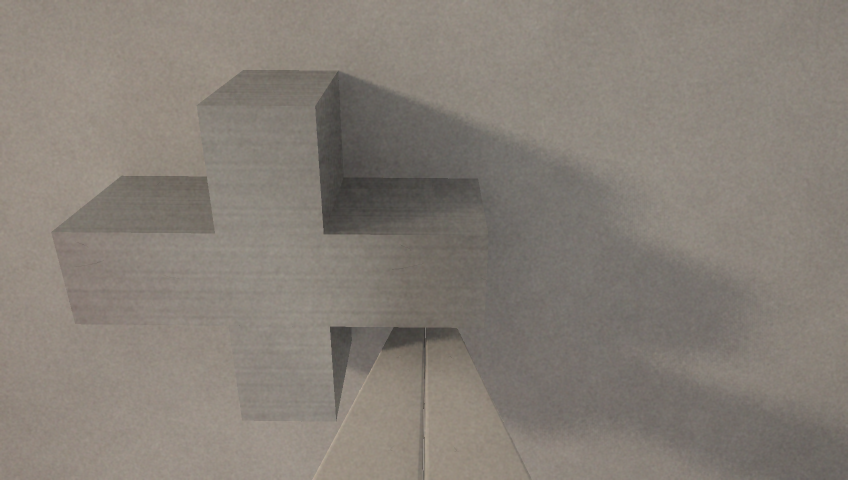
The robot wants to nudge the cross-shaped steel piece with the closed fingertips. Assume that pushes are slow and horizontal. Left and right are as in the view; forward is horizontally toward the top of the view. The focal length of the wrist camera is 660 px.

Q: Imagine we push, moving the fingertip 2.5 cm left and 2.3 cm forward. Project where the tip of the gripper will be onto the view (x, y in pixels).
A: [313, 257]

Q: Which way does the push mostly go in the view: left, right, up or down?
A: left

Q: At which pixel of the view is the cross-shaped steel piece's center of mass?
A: [289, 246]

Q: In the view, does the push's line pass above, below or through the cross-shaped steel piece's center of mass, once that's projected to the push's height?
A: Through it

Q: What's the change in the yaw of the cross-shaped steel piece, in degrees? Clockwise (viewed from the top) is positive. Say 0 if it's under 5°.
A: 0

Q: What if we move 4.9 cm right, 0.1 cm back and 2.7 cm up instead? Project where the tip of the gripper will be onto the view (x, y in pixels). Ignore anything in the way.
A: [671, 429]

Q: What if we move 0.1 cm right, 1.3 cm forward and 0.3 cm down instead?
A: [430, 289]
